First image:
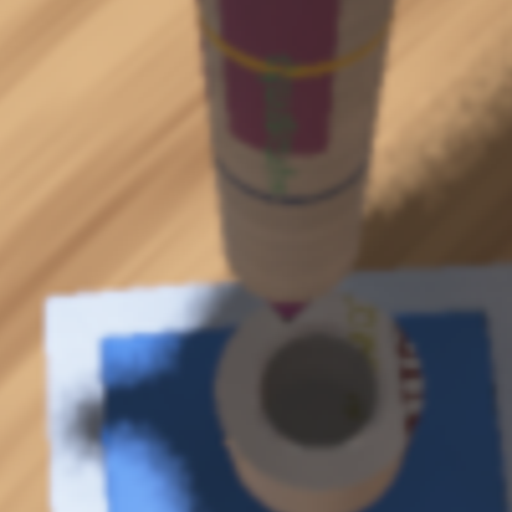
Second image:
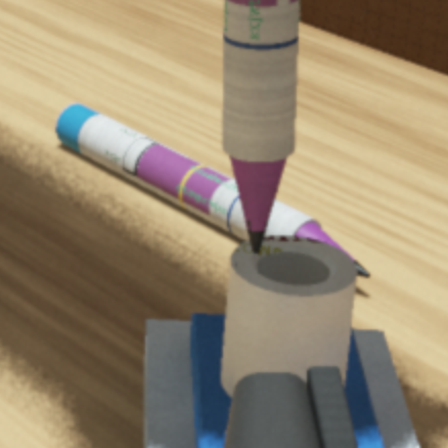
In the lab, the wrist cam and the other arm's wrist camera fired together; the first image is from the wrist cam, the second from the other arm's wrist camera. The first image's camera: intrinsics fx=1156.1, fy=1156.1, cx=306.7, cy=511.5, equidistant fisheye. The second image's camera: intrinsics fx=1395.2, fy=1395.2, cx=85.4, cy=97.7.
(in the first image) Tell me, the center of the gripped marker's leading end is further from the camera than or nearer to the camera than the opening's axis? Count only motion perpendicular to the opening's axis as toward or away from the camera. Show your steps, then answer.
The first image: bottom at (288, 317), opening at (319, 388)
The second image: bottom at (256, 252), opening at (293, 264)
Let g be the gap along the axis, d the offset away from the first image's camera, and s the offset to the right in the first image
s ≈ -4.2 mm
In the first image it looks 9.6 mm out along the axis: 0.25 g + 0.97 d + 0.05 s = 9.6
In the second image it looks 1.7 mm out along the axis: 0.88 g - 0.04 d + 0.47 s = 1.7
Solving: g = 4.6 mm, d = 8.9 mm
=> Further

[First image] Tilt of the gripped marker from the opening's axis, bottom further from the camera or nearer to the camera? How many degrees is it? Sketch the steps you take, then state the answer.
Bottom at (288, 317)
50 mm back along its center line: (292, 138)
If it were straight, that would be at (280, 162)
The difference has a component of 25.0 px further from the camera
At about 9.01 px/mm, that's 25.0 / 9.01 = 2.8 mm
Its back end leans asin(2.8 / 50) = 3° that way, so its bottom points nearer to the camera
=> Nearer, 3°

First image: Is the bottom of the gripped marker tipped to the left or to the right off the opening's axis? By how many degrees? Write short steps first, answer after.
Bottom at (288, 317)
50 mm back along its center line: (292, 138)
If it were straight, that would be at (280, 162)
The difference has a component of 11.7 px to the right
At about 10.2 px/mm, that's 11.7 / 10.2 = 1.1 mm
Its back end leans asin(1.1 / 50) = 1° that way, so its bottom points to the left
=> Left, 1°
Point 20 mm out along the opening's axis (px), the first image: (320, 348)
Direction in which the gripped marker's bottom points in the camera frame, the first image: [-0.02, 0.20, 0.98]
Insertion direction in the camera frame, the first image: [0.00, 0.14, 0.99]
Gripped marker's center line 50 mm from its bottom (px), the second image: (260, 43)
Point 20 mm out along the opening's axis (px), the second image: (301, 186)
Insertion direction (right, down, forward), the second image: [-0.03, 0.93, 0.37]
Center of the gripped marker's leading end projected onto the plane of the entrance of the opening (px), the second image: (254, 270)
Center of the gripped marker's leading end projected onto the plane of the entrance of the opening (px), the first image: (289, 327)
